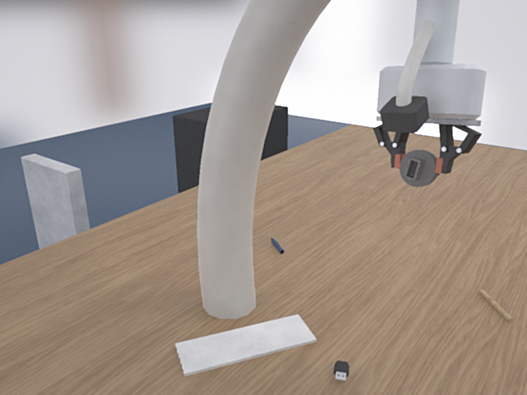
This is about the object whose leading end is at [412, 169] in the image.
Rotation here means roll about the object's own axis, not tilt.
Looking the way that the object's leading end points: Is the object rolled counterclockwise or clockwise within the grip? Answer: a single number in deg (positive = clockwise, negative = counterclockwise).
-11
